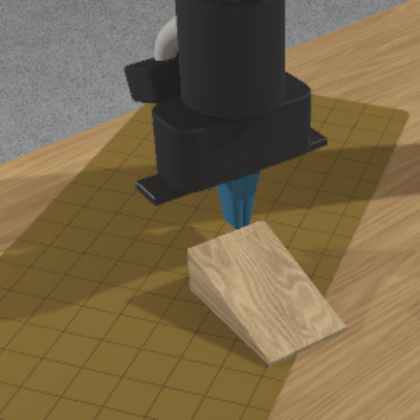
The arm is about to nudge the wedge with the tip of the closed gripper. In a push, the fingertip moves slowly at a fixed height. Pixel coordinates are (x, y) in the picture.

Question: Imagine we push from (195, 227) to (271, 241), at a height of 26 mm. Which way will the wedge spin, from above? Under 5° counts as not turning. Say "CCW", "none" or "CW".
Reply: CW
